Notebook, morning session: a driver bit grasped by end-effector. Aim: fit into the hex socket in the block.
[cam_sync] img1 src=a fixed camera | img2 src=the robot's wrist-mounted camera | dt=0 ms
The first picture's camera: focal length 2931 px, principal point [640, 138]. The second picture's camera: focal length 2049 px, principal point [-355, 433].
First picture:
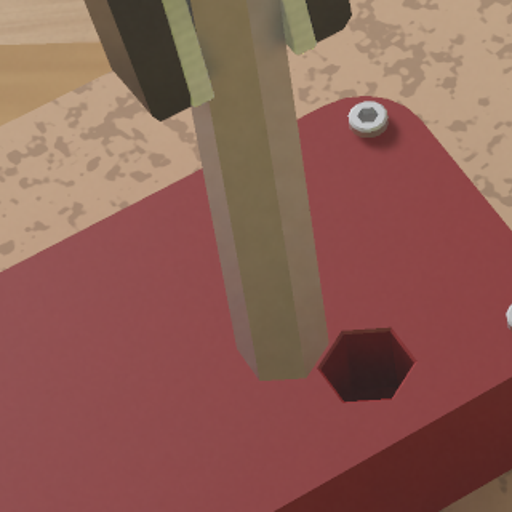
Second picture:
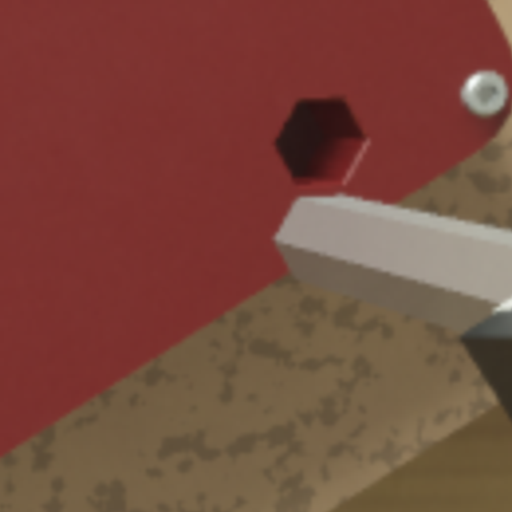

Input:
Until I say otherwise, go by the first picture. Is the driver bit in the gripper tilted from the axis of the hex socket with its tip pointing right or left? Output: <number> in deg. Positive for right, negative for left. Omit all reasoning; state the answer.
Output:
-1

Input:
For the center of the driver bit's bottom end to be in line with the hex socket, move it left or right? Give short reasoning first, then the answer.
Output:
Tip at [283, 349], hex socket at [367, 364]
Gap along the axis ≈ 17.1 mm
Pushed straight in, it lands at [300, 434]
Its miss has a component of 78.0 px left
Scale that way ≈ 8.83 px/mm
Offset = 78.0 / 8.83 = 8.8 mm
Answer: right

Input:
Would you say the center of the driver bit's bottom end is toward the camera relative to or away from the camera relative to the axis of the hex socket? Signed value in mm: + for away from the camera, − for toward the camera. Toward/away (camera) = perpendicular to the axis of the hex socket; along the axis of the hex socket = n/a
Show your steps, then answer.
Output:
The first picture: tip at [283, 349], hex socket at [367, 364]
The second picture: tip at [316, 237], hex socket at [321, 142]
Let g be the gap along the axis, d the offset away from the first picture's camera, and s the offset to the right in the first picture
s ≈ -8.8 mm
In the first picture it looks 3.2 mm out along the axis: 0.57 g + 0.82 d + 0.02 s = 3.2
In the second picture it looks 9.9 mm across the axis (down is positive): -0.96 d - 0.28 s = 9.9
Solving: g = 17.1 mm, d = -7.7 mm
Answer: -7.7

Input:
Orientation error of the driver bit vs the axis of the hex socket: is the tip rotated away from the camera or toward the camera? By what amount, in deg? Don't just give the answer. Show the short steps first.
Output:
Tip at [283, 349]
50 mm back along its center line: [235, 61]
If it were straight, that would be at [224, 52]
The difference has a component of 10.6 px toward the camera
At about 7.98 px/mm, that's 10.6 / 7.98 = 1.3 mm
Its rear end leans asin(1.3 / 50) = 1° that way, so its tip points away from the camera
Answer: 1° away
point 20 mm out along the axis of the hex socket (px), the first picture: [350, 262]
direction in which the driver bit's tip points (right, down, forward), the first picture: [-0.01, 0.60, 0.80]
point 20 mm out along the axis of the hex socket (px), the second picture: [401, 151]
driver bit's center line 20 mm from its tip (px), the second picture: [406, 260]
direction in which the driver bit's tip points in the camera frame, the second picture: [-0.11, -0.21, 0.97]
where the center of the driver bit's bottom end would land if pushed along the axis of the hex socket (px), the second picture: [254, 223]

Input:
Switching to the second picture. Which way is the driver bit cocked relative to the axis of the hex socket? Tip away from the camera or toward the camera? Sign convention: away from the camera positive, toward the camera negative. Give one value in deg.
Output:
-1
